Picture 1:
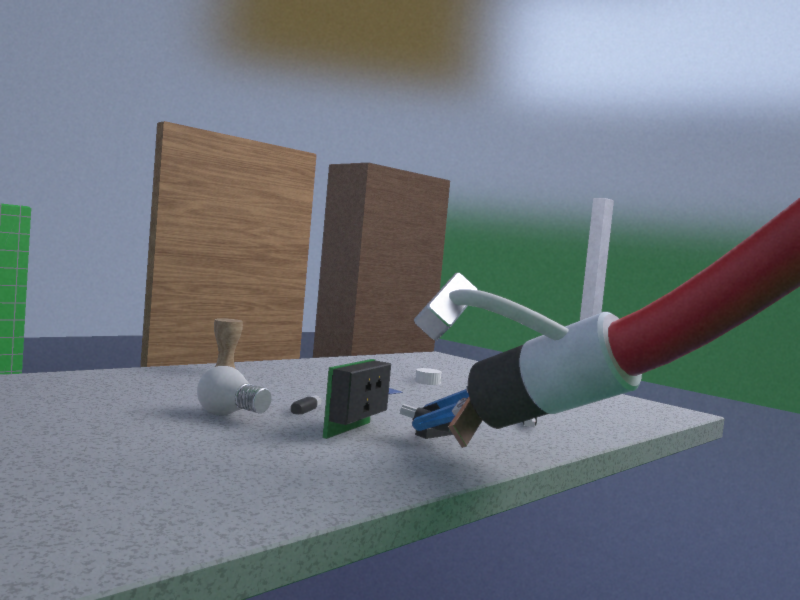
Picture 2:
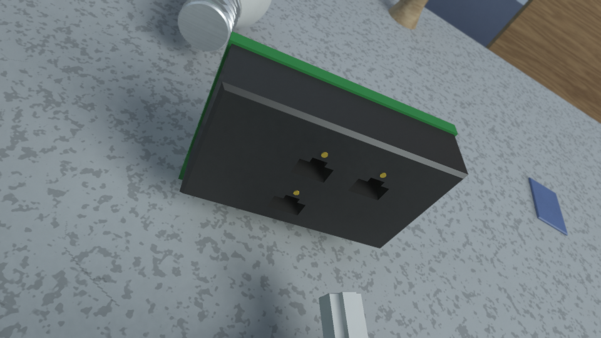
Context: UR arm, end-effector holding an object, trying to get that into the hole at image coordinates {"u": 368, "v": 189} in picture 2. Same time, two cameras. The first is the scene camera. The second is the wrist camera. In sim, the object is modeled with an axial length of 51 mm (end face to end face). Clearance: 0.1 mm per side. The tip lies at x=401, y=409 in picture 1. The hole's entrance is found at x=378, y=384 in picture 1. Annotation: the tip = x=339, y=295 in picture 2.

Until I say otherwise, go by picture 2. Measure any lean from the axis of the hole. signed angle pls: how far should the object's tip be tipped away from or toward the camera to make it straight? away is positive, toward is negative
+15°
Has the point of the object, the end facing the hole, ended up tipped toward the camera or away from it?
Toward the camera
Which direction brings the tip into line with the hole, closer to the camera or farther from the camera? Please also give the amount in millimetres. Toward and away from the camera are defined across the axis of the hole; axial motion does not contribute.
Closer, 15.3 mm
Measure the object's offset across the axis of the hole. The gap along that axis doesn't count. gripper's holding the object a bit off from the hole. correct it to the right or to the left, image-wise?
to the right
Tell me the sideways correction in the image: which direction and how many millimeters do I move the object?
Right, 12.1 mm
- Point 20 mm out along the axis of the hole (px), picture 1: x=396, y=388
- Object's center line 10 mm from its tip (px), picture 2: x=344, y=328
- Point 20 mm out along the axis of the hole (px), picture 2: x=375, y=241
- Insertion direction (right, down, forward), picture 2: [0.02, -0.74, 0.67]
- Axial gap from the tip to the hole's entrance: 29.1 mm
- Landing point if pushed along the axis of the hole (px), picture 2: x=335, y=218
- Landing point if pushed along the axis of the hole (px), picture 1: x=376, y=404
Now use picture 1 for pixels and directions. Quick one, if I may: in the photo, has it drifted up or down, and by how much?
Down, 19.3 mm
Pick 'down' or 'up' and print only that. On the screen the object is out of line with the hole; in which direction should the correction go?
up
